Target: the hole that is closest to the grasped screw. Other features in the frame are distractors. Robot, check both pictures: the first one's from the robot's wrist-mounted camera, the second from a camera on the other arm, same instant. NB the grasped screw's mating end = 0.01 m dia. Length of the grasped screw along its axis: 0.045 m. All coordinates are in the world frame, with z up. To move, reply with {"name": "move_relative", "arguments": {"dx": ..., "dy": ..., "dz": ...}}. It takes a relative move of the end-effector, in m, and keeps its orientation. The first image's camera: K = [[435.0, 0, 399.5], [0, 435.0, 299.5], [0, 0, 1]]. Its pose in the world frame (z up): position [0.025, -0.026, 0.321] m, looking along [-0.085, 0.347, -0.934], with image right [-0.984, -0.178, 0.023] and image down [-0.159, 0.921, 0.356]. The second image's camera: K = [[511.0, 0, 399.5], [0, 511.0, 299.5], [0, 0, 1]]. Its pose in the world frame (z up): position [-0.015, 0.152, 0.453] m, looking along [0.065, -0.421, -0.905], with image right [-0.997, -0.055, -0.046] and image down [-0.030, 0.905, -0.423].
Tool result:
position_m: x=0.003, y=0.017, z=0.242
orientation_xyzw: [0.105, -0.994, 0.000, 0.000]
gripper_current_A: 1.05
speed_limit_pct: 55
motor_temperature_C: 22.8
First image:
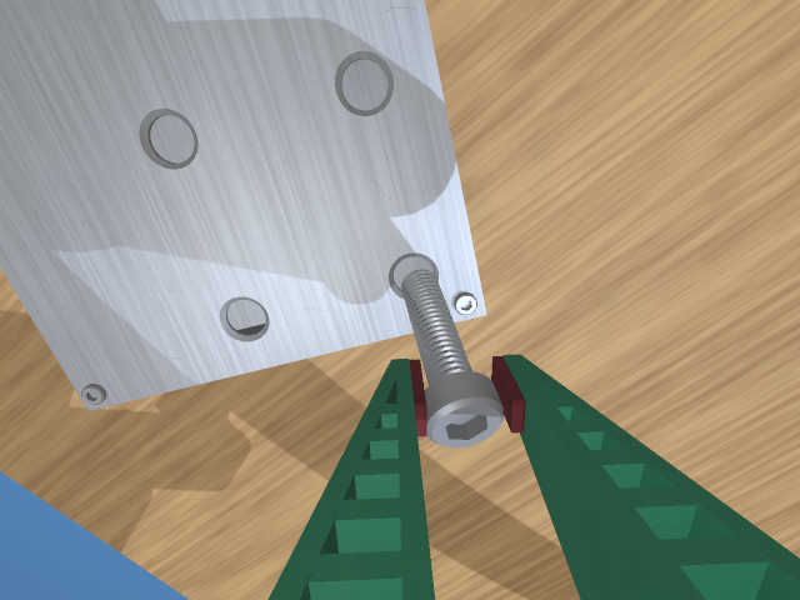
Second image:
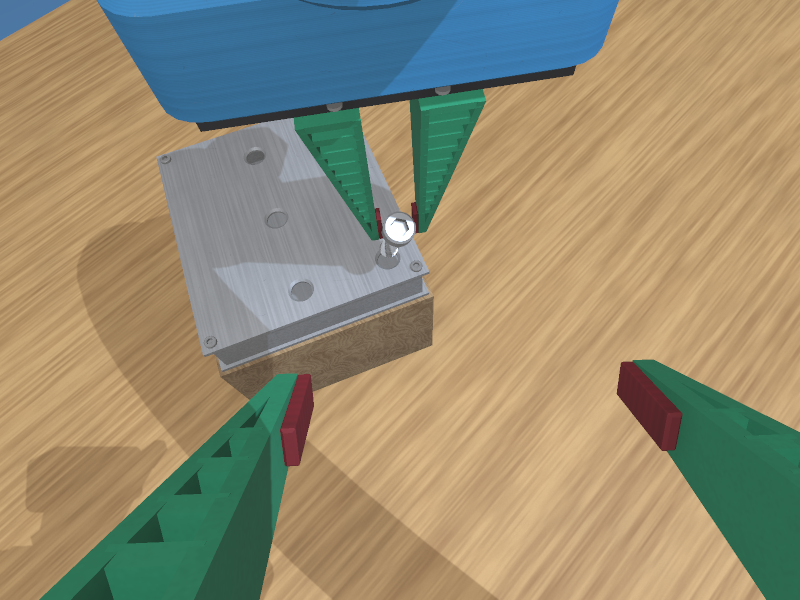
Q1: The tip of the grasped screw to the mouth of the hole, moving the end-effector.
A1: {"name": "move_relative", "arguments": {"dx": 0.001, "dy": 0.001, "dz": -0.008}}
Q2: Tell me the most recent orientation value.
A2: [0.105, -0.994, 0.000, 0.000]
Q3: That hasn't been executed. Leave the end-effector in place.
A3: {"name": "move_relative", "arguments": {"dx": 0.000, "dy": 0.000, "dz": 0.000}}
